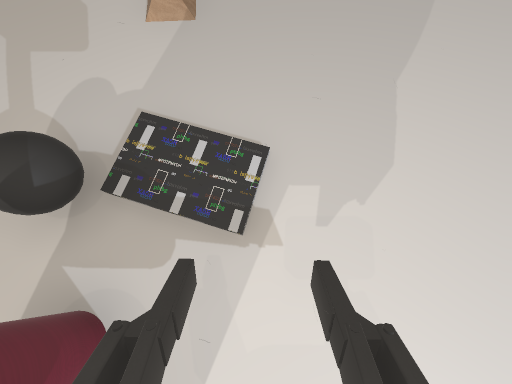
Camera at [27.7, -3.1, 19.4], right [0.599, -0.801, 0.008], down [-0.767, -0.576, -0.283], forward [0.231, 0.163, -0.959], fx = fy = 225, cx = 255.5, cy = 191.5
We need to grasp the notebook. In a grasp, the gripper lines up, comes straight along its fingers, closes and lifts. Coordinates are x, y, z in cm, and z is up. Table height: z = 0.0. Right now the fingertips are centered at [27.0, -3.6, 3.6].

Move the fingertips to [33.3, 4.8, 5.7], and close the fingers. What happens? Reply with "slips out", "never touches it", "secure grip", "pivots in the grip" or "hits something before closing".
never touches it

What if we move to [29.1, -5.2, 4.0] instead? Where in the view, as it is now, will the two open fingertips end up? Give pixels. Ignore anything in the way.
[233, 260] and [350, 261]

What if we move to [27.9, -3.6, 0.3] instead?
[212, 260] and [307, 261]

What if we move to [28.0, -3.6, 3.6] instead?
[205, 258] and [320, 259]

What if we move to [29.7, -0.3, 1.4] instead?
[194, 215] and [289, 216]

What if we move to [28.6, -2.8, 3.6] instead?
[201, 244] and [313, 245]
